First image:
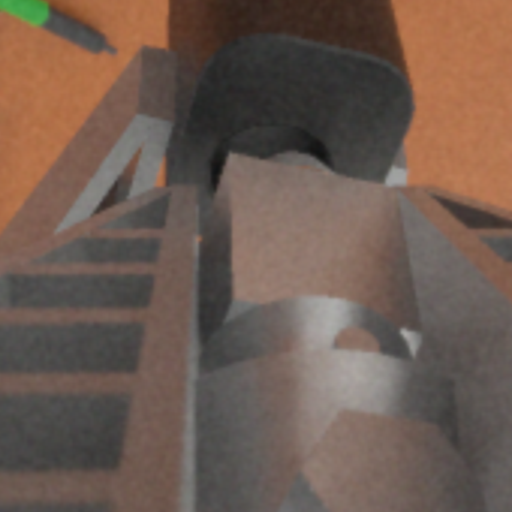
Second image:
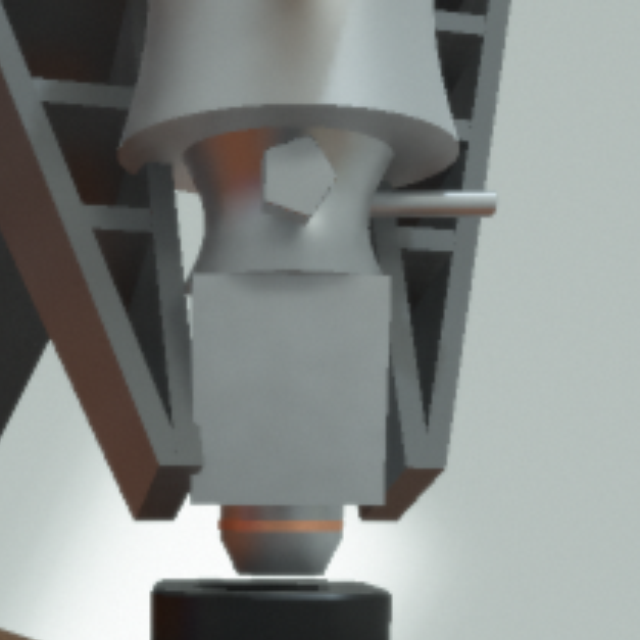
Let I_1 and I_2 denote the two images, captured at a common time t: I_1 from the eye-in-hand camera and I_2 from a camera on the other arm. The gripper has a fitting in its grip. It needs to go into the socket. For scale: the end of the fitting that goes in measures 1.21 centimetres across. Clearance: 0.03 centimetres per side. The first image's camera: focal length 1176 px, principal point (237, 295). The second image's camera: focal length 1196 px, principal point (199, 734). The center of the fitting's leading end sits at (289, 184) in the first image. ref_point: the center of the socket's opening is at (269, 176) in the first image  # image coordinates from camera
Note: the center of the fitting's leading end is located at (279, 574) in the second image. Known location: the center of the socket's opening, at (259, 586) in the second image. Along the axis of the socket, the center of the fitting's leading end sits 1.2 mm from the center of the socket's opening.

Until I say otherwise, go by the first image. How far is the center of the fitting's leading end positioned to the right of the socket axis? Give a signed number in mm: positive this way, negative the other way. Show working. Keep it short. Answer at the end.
Leading end at (289, 184), socket at (269, 176)
Gap along the axis ≈ 1.2 mm
Pushed straight in, it lands at (288, 177)
Its miss has a component of 18.8 px to the right
Scale that way ≈ 9.42 px/mm
Offset = 18.8 / 9.42 = 2.0 mm
Final answer: +2.0
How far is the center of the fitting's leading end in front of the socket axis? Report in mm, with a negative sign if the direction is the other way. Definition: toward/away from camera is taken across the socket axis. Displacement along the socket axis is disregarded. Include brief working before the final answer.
The first image: leading end at (289, 184), socket at (269, 176)
The second image: leading end at (279, 574), socket at (259, 586)
Let g be the gap along the axis, d the offset away from the first image's camera, and s the offset to the right in the first image
s ≈ 2.0 mm
In the first image it looks 1.0 mm out along the axis: 0.62 g + 0.78 d - 0.01 s = 1.0
In the second image it looks 1.2 mm out along the axis: 1.0 g - 0.05 d + 0.02 s = 1.2
Solving: g = 1.2 mm, d = 0.4 mm
Final answer: -0.4
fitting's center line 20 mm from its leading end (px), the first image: (300, 320)
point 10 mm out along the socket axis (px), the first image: (274, 239)
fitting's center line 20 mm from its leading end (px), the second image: (283, 361)
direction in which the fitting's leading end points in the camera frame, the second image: [0.00, 0.98, 0.19]
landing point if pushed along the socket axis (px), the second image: (279, 586)
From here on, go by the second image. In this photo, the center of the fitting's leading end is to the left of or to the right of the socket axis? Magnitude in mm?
right, 1.9 mm
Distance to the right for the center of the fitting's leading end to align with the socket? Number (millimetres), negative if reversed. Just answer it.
-1.9
